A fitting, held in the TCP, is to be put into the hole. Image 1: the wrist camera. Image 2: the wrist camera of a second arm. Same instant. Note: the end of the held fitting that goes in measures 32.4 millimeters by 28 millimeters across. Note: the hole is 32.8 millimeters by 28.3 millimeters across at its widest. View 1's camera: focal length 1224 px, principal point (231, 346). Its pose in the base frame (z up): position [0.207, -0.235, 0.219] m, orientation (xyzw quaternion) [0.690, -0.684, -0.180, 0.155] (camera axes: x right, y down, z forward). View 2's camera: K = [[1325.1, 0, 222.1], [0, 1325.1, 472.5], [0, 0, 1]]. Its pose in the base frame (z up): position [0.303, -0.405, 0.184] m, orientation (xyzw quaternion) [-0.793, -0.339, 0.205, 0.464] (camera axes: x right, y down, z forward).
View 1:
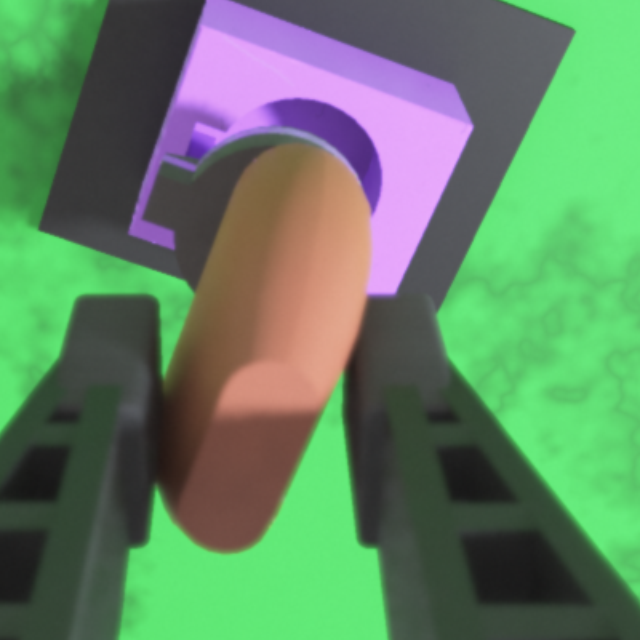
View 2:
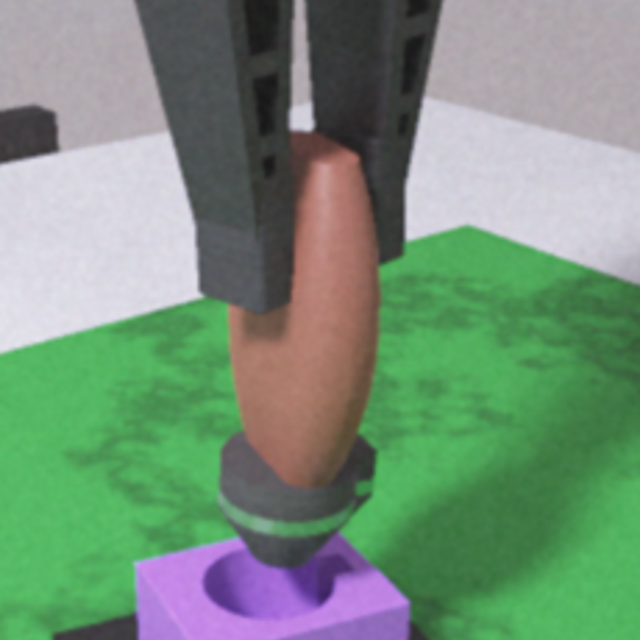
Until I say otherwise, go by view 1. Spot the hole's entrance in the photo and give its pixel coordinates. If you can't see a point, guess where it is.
(296, 182)

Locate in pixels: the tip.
(275, 193)

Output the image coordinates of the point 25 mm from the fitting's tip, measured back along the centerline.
(270, 246)

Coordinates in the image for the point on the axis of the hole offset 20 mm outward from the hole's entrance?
(297, 227)

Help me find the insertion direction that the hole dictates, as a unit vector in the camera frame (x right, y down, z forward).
[0.04, -0.46, 0.89]

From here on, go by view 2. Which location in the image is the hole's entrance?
(269, 581)

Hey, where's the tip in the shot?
(281, 551)

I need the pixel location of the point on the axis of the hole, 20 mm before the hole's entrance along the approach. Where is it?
(269, 499)

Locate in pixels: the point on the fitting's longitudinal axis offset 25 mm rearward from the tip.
(290, 447)

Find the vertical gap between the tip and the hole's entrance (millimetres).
6.2

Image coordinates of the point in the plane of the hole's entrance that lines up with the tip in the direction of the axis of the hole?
(281, 575)

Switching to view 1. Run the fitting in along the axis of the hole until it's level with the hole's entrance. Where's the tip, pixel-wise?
(276, 180)

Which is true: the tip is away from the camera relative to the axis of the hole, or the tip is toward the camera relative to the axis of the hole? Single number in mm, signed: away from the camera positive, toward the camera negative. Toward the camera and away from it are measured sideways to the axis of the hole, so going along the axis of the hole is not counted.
-0.4

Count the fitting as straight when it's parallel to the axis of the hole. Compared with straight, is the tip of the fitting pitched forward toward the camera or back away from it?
The tip is pitched back away from the camera.

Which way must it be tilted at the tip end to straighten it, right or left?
left
